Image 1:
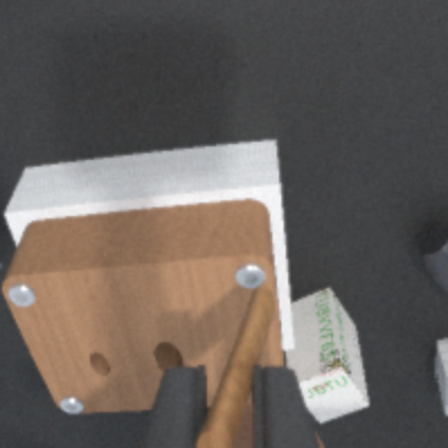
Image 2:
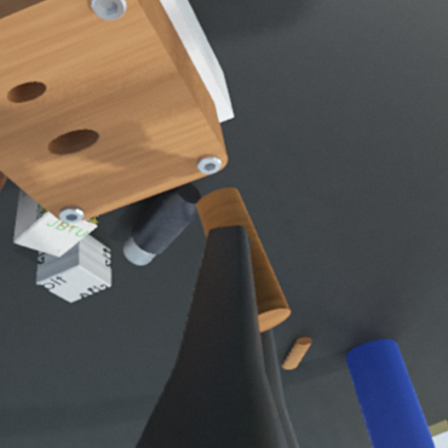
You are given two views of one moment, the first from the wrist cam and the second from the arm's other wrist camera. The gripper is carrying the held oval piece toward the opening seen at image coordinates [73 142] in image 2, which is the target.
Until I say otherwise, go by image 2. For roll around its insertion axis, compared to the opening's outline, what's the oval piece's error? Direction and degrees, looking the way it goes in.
Clockwise 6°
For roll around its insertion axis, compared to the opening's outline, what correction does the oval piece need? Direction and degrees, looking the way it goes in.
Counterclockwise 6°
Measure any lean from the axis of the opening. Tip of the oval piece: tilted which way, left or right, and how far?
4° to the left
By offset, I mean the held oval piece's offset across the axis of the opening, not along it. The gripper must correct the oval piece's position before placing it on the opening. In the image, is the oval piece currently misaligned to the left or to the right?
To the right
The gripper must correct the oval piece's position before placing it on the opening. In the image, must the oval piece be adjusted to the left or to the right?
To the left
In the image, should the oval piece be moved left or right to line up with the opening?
Left
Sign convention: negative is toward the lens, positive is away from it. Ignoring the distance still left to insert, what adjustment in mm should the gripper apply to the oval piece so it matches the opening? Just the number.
-14
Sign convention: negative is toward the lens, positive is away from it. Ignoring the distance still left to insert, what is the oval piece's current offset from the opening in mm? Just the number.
14
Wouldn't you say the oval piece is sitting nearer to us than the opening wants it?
No
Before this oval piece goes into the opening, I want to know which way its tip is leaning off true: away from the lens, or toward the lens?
Away from the lens
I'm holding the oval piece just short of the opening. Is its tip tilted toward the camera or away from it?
Away from the camera.
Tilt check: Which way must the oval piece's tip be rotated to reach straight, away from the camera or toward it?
The tip must be rotated 15° toward the camera.
